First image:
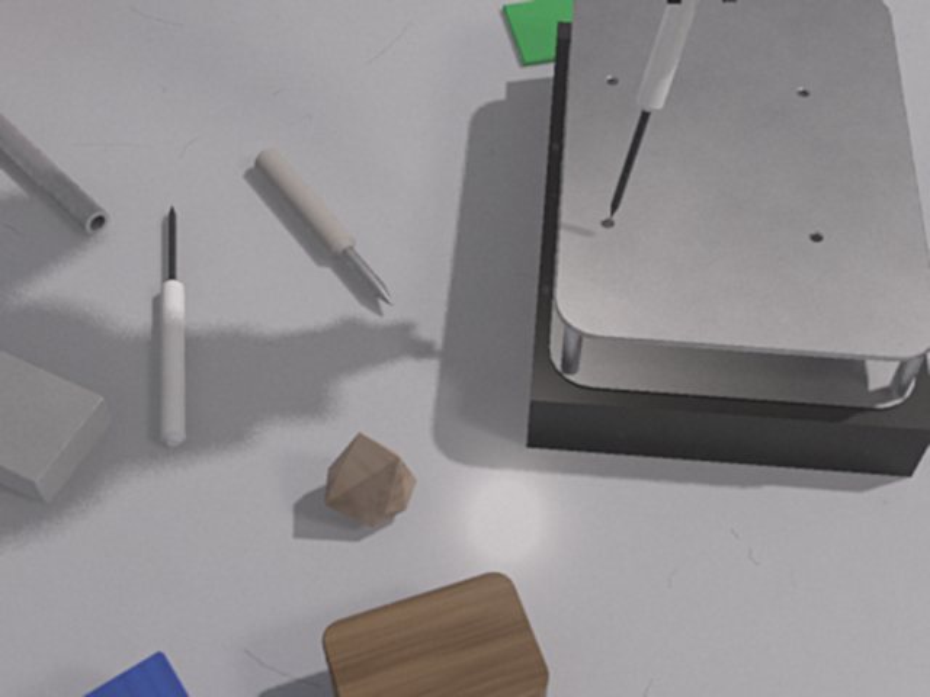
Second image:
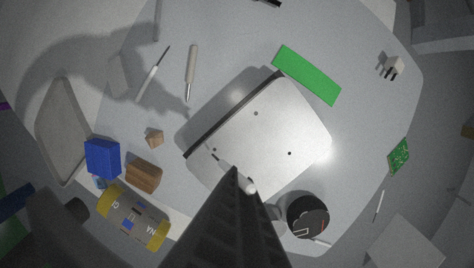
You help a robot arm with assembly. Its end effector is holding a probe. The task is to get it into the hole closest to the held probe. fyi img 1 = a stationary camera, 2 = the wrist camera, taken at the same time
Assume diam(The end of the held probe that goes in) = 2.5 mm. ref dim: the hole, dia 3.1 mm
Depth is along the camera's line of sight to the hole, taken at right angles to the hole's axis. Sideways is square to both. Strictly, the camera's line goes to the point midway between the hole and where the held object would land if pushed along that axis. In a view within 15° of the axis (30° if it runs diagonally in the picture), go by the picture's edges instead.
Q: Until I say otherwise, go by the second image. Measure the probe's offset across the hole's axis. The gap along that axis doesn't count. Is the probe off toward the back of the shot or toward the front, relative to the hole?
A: Toward the back
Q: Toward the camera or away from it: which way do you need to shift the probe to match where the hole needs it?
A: Toward
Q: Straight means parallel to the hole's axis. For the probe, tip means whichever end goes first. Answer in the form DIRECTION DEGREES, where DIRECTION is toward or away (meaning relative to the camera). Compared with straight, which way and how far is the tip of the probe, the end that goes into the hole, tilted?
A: away 14
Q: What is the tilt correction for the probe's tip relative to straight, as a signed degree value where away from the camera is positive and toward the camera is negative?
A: -14°
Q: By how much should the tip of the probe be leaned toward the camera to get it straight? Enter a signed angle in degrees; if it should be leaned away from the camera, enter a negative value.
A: 14°
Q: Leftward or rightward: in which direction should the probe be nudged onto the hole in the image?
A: Rightward
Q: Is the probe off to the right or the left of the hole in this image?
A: The left
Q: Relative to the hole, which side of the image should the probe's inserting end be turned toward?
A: Right
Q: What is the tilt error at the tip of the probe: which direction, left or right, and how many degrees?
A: Left, 18°
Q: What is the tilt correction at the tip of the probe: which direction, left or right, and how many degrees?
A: Right, 18°
